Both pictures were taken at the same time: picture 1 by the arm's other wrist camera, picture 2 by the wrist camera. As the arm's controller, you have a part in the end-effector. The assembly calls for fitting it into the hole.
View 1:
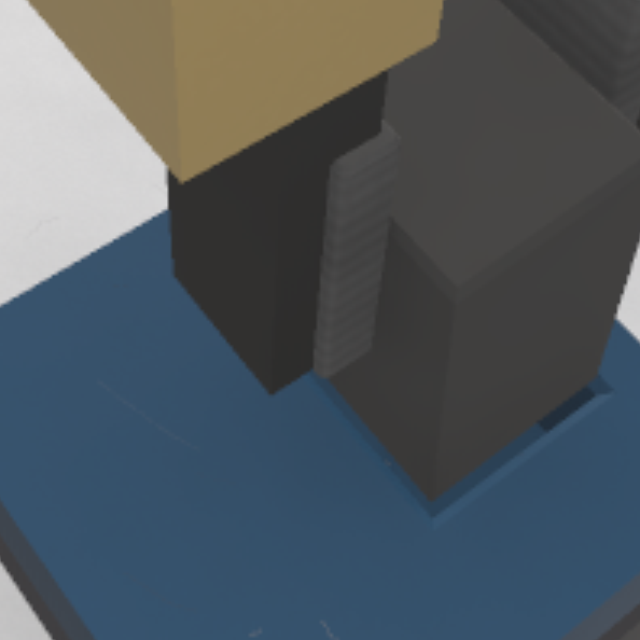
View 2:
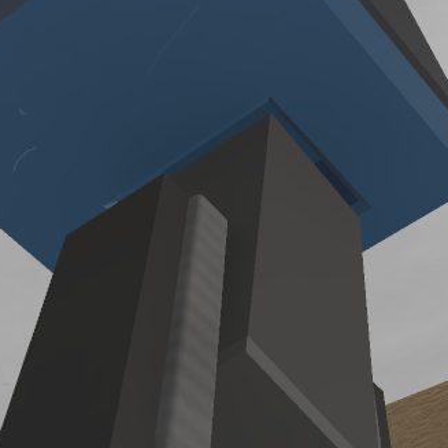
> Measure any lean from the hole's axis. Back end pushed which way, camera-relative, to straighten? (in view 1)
Away from the camera.
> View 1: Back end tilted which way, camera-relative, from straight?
Toward the camera.
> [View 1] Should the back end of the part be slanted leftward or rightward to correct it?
It should be slanted rightward.
